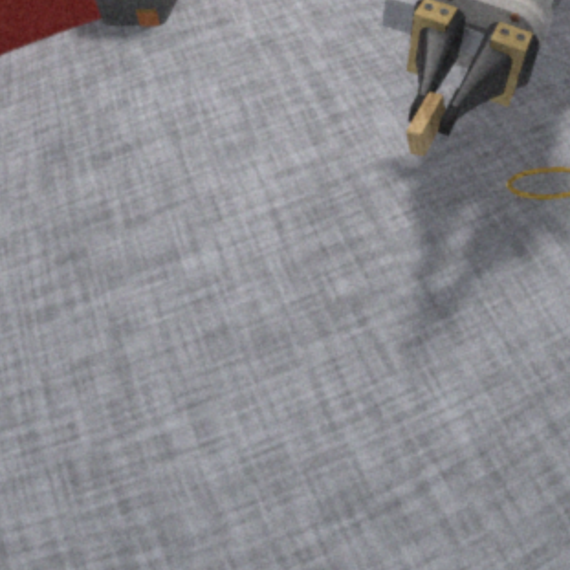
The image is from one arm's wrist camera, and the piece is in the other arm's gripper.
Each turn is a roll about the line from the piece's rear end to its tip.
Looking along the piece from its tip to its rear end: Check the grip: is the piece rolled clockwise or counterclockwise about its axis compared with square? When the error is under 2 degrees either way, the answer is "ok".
Counterclockwise
